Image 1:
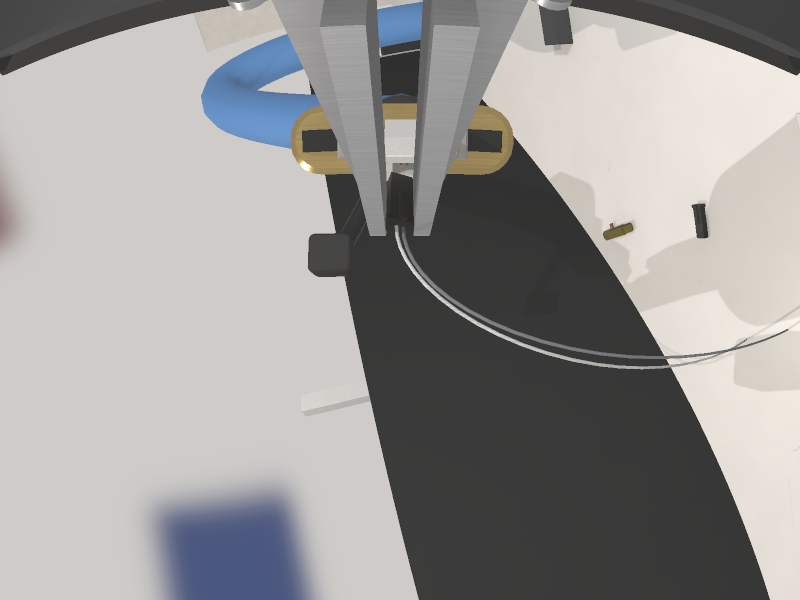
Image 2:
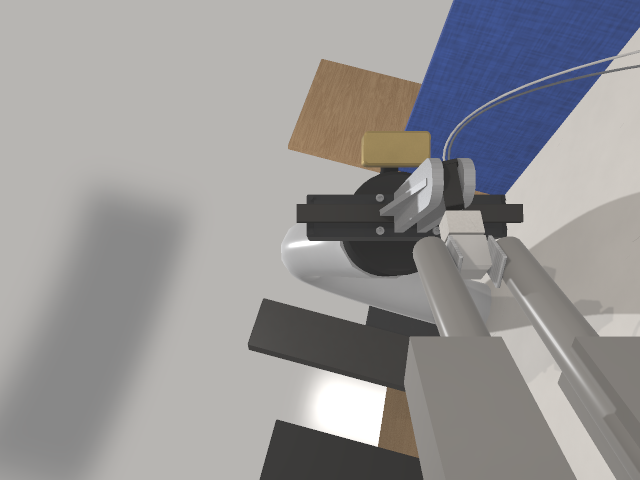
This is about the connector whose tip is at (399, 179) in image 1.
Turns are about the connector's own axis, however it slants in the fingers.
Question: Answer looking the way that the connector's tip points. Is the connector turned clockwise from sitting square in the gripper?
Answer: Yes

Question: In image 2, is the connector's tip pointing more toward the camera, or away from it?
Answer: Toward

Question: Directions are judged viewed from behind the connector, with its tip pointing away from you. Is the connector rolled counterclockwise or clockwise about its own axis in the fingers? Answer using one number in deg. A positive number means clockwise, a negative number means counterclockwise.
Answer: 19
